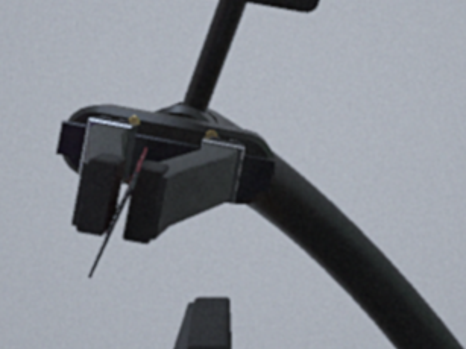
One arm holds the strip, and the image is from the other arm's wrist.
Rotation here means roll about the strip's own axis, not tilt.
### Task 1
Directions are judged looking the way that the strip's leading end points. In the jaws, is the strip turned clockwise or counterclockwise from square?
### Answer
Counterclockwise

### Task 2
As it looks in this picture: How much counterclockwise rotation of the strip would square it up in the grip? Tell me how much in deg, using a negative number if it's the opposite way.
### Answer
15

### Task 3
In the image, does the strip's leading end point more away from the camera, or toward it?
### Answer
Toward

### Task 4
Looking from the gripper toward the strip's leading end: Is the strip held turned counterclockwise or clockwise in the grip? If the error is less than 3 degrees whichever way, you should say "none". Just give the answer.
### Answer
Counterclockwise

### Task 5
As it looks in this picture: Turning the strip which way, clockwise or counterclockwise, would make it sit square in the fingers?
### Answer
Counterclockwise
